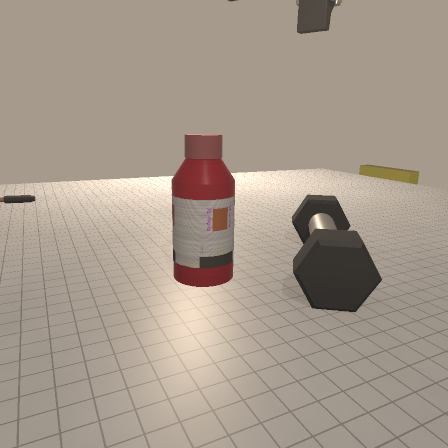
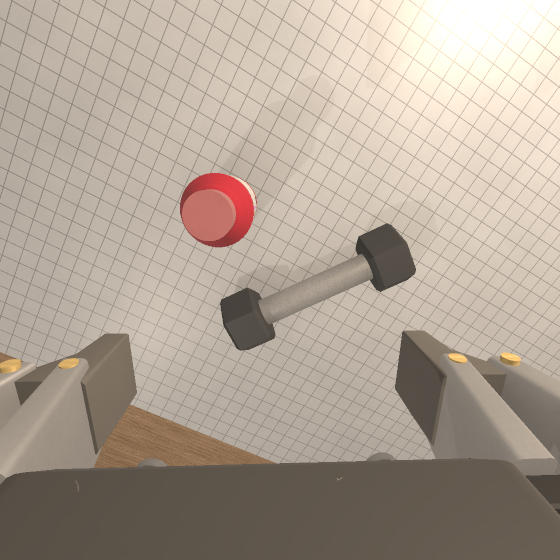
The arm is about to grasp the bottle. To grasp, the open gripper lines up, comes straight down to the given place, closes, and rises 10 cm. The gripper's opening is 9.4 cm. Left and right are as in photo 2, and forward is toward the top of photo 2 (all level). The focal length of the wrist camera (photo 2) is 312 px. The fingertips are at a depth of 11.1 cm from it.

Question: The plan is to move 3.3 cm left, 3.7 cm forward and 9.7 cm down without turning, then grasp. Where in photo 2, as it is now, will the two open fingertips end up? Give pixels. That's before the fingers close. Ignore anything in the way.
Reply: (134, 224) and (289, 224)

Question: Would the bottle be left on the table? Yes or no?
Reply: No
